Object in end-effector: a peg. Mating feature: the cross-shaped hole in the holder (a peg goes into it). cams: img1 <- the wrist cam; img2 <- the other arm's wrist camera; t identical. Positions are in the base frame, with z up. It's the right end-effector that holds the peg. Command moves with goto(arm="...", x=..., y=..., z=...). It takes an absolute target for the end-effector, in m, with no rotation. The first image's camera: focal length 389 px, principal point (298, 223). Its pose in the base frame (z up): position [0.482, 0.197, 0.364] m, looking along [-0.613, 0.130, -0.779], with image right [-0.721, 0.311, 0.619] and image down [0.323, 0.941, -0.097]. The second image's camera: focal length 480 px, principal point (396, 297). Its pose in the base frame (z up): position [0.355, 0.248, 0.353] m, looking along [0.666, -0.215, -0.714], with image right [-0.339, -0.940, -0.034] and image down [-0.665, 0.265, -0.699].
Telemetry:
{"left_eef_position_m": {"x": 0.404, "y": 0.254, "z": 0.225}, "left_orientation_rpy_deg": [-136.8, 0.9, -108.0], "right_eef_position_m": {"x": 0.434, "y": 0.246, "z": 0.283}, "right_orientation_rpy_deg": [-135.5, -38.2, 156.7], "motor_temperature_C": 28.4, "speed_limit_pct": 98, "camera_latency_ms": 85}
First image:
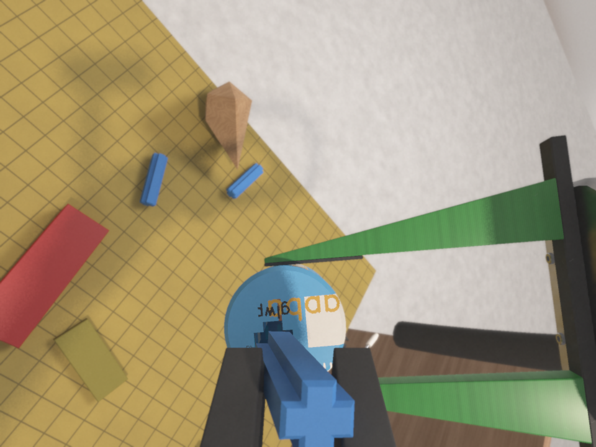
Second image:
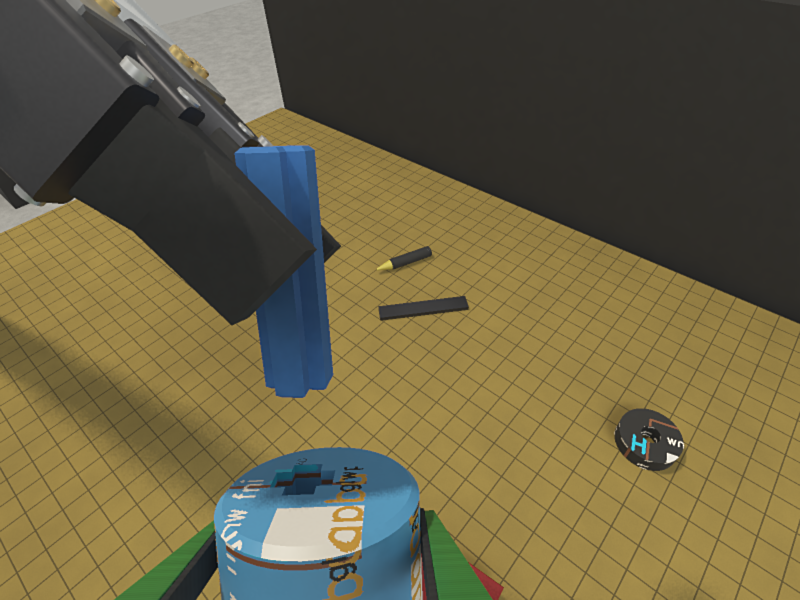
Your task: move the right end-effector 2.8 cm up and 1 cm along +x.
goto(arm="right", x=0.444, y=0.246, z=0.311)
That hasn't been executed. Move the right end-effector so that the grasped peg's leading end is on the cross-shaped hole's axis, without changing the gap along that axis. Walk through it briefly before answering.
Now at {"x": 0.434, "y": 0.246, "z": 0.283}
Move by {"x": 0.002, "y": 0.001, "z": -0.002}
x: 0.434 + 0.002 = 0.436
y: 0.246 + 0.001 = 0.247
z: 0.283 - 0.002 = 0.281
So: goto(arm="right", x=0.436, y=0.247, z=0.281)
